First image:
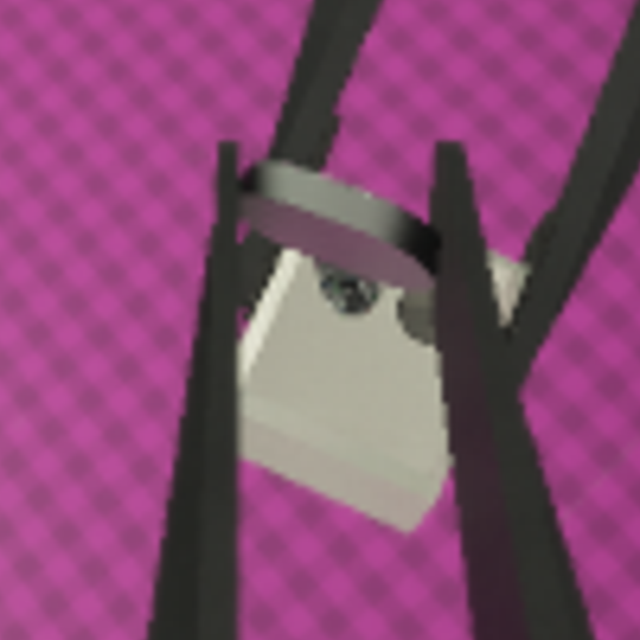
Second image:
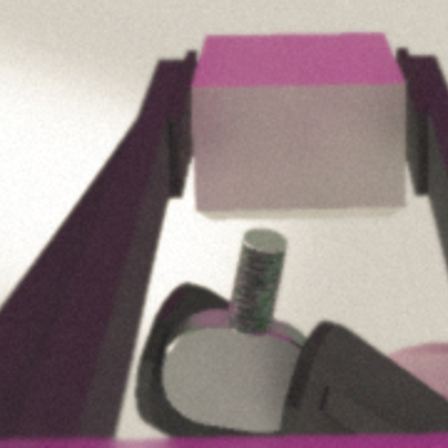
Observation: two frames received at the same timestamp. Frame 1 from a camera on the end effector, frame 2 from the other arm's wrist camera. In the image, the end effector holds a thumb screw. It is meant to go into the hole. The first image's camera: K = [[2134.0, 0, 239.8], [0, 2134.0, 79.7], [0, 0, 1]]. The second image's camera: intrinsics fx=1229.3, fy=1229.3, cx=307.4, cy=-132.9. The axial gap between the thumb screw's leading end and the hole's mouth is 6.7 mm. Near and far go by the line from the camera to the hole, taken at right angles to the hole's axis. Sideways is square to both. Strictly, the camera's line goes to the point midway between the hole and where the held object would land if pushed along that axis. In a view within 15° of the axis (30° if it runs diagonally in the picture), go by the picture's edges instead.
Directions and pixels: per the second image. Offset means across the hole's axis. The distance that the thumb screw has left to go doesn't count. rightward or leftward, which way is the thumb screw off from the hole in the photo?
leftward
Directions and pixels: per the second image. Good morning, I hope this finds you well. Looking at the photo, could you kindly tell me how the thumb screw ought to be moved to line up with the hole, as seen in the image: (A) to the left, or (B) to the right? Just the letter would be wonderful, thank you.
B
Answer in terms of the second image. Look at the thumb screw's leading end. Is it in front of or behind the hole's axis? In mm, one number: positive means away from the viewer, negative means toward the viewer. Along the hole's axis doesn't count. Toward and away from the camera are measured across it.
4
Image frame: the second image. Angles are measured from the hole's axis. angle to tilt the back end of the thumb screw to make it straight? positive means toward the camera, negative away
+6°
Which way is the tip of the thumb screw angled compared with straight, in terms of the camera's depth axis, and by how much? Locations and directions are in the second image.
Toward the camera, 6°
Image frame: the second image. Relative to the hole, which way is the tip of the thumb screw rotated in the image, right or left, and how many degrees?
Right, 11 degrees
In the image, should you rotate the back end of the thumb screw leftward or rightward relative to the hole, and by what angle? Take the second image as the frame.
Rightward, 11°
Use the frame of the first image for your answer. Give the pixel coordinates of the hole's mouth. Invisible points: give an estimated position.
(430, 312)
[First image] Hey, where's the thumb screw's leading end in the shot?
(351, 288)
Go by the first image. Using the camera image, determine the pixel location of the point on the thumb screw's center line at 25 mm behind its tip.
(333, 200)
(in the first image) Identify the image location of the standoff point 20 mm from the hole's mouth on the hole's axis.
(470, 245)
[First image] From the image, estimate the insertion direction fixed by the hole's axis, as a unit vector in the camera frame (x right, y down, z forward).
[-0.11, 0.41, 0.90]
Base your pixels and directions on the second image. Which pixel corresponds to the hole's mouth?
(333, 194)
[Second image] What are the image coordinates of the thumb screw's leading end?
(265, 238)
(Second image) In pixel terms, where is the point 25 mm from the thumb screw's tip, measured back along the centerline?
(230, 417)
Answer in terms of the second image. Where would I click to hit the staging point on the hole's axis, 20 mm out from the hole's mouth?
(335, 354)
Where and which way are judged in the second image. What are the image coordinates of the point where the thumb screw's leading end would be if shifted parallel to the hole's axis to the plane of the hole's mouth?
(264, 185)
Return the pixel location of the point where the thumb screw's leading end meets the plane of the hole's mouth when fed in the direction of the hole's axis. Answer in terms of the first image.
(341, 310)
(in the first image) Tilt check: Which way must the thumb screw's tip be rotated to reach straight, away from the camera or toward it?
The tip must be rotated 7° toward the camera.
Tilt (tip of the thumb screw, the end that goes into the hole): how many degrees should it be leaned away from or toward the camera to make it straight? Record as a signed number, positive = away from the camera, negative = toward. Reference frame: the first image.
-7°
